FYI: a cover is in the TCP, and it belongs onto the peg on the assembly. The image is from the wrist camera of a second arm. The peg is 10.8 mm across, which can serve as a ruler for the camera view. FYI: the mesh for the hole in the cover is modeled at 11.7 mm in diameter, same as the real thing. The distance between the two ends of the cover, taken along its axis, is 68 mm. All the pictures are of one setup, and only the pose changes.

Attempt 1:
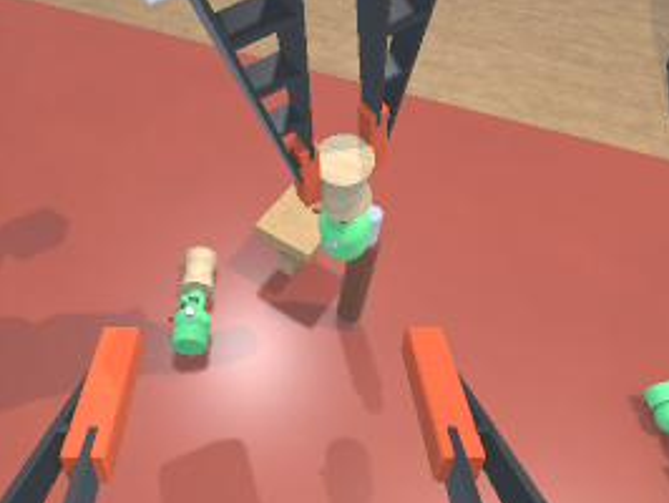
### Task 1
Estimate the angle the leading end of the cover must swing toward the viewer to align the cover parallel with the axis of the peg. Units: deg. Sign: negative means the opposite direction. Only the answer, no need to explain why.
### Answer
14.0
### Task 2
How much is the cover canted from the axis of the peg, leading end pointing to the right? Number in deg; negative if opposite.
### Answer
4.0
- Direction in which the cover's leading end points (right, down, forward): [0.12, 0.46, 0.88]
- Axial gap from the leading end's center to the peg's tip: 7 mm

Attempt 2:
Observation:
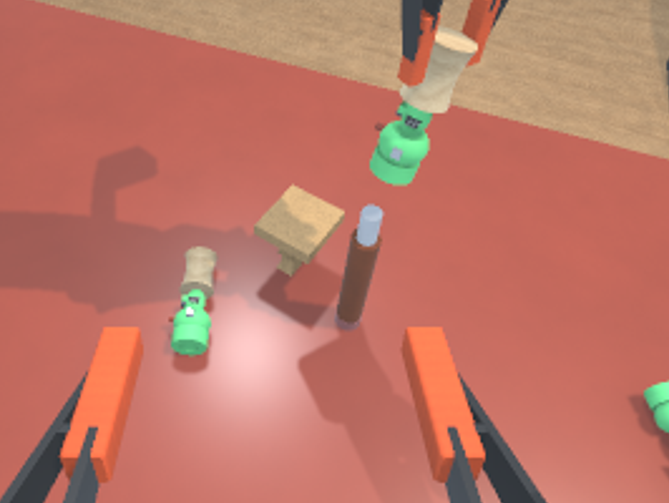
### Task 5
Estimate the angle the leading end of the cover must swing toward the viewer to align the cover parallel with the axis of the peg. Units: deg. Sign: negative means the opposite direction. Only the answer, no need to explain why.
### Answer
-11.1
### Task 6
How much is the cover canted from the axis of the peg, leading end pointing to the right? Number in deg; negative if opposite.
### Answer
-9.3
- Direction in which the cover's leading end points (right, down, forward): [-0.22, 0.72, 0.65]
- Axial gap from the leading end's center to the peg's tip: 23 mm

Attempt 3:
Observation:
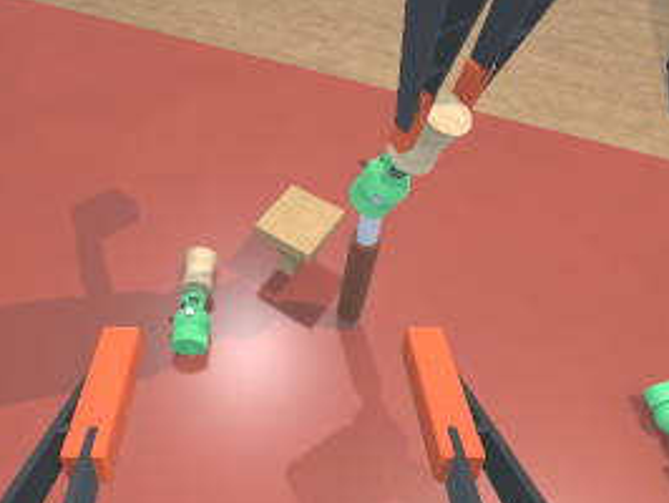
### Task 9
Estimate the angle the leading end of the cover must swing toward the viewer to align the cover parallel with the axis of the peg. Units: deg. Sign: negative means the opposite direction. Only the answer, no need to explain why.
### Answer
6.8
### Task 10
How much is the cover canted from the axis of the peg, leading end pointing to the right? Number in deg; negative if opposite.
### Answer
-18.1
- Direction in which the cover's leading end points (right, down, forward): [-0.28, 0.46, 0.84]
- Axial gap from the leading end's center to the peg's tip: 13 mm

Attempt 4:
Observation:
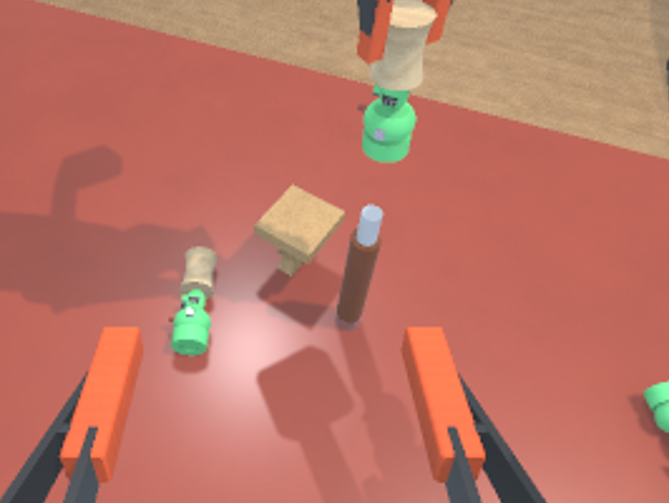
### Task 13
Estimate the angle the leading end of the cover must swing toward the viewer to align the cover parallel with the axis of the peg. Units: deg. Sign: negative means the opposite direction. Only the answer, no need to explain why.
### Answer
-0.8
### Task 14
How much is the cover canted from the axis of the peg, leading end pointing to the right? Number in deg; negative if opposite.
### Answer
2.9
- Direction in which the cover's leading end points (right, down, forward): [0.03, 0.66, 0.75]
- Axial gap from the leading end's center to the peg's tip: 33 mm

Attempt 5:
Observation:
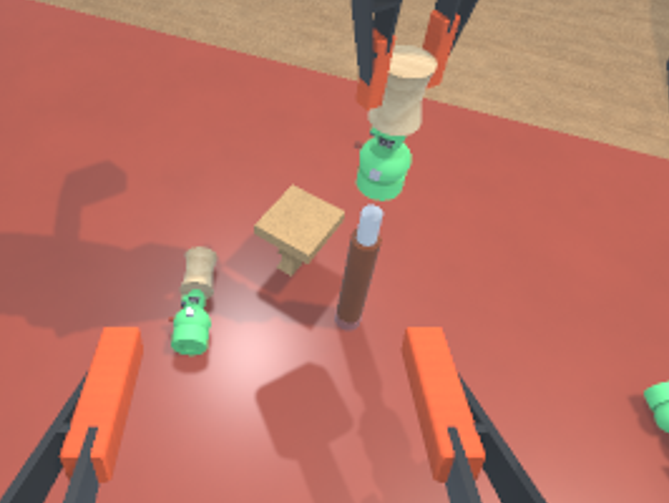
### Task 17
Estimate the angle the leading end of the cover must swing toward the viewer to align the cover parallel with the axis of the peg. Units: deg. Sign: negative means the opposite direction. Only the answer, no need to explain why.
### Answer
0.0
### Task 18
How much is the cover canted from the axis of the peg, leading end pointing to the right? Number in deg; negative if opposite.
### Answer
0.0
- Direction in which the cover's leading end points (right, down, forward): [-0.01, 0.64, 0.77]
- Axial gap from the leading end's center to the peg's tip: 21 mm

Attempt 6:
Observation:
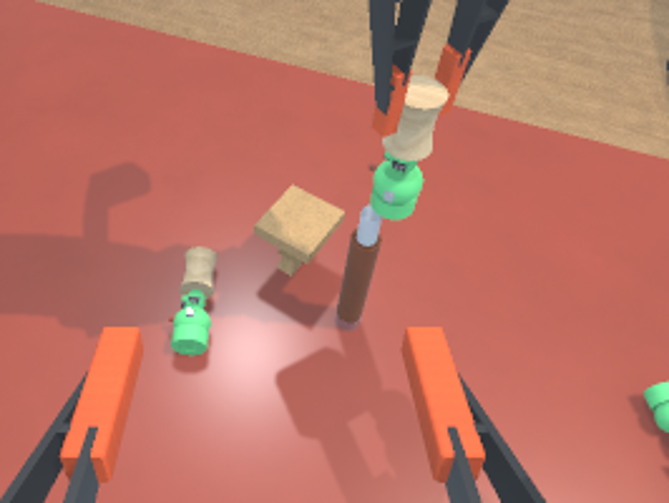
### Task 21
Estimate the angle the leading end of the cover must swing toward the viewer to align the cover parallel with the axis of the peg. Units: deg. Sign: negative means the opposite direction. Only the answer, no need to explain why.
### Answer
0.0
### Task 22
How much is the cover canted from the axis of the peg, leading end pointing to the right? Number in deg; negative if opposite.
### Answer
0.6
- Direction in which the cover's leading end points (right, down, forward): [0.00, 0.64, 0.76]
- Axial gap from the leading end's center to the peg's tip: 6 mm

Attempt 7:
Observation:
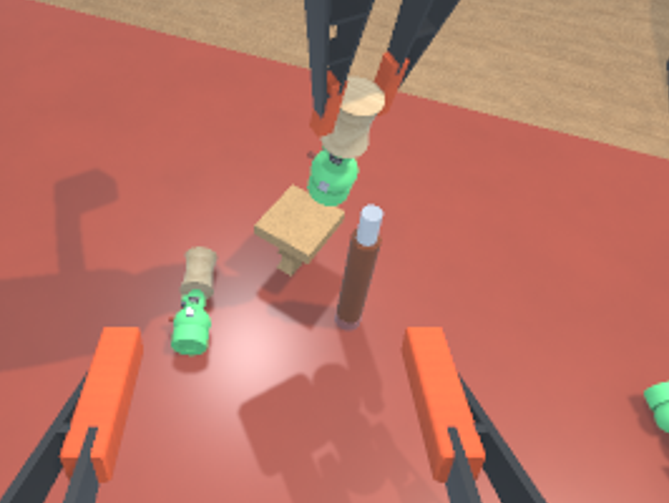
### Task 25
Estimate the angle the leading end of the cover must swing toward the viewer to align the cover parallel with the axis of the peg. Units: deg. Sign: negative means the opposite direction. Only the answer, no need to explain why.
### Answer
6.9
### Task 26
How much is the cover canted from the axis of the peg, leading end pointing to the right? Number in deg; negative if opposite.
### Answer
-6.9
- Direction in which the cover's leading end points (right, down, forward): [-0.10, 0.52, 0.85]
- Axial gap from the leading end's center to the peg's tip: 2 mm

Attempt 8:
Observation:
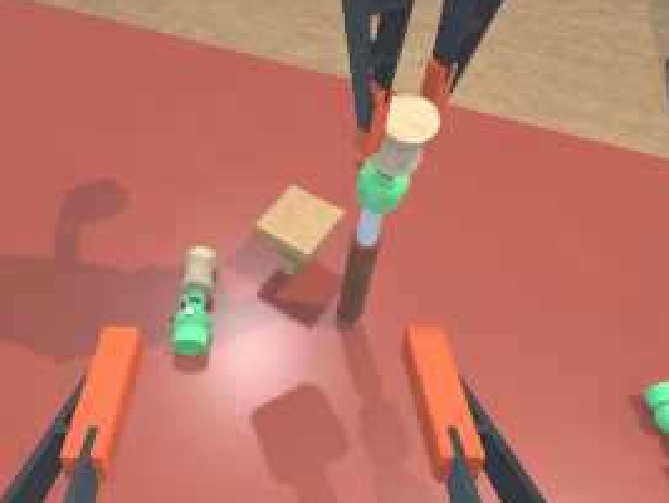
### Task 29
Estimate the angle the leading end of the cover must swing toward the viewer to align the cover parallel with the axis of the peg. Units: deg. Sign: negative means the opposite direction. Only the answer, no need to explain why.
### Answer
17.7
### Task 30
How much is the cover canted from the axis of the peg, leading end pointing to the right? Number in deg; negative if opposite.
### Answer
-4.3
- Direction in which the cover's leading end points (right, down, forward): [0.00, 0.37, 0.93]
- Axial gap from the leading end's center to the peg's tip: 14 mm
